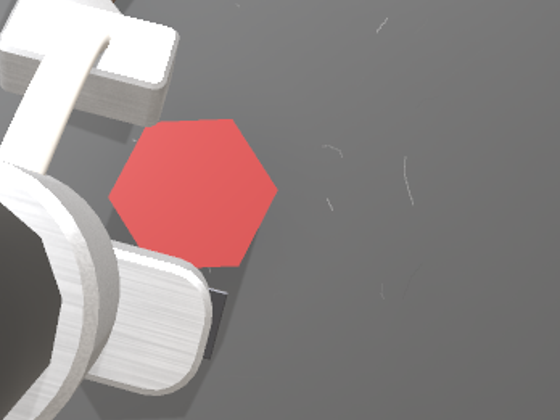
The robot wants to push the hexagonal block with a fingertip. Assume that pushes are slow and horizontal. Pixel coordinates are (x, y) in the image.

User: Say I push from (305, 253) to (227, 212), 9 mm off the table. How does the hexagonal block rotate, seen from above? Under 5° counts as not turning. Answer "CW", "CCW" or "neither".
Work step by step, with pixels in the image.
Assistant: In the image, it goes mostly left.
The center of mass is at (193, 194).
The push's line passes through the center of mass.
Pushing left, through the center of mass, slides it with almost no turn.
Answer: neither
